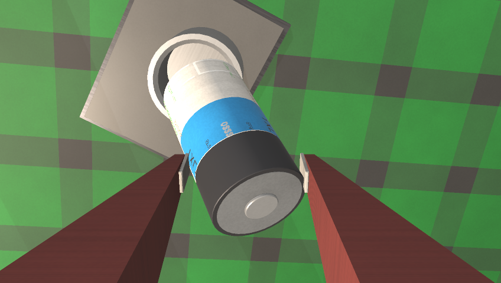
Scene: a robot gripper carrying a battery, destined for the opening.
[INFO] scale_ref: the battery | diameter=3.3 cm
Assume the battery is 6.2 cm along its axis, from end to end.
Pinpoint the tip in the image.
(203, 92)

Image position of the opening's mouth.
(195, 82)

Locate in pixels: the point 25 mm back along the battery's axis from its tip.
(223, 132)

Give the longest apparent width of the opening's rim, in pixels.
77

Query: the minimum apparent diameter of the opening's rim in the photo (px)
73

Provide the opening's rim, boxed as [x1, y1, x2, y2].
[157, 43, 232, 118]

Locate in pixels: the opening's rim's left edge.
(157, 82)

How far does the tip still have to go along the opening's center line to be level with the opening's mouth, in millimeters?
Can't tell exactly when looking along the axis: probably 16 to 39 mm. A side view would help.

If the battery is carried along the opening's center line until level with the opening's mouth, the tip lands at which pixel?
(208, 79)

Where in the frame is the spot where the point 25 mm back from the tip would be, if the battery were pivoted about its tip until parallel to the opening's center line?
(196, 108)

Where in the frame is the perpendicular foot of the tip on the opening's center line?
(188, 95)

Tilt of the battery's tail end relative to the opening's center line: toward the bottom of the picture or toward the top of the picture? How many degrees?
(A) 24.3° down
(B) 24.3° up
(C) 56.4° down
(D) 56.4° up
A

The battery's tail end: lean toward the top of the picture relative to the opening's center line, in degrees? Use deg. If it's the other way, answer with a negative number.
-24.3

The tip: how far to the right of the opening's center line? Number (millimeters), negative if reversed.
6

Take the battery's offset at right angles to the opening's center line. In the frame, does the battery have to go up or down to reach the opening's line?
It has to go down in the frame.

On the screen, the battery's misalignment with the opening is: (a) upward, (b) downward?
(a) upward

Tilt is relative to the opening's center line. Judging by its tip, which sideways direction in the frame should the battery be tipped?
Right

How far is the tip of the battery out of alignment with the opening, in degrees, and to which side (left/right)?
21.8 degrees, left
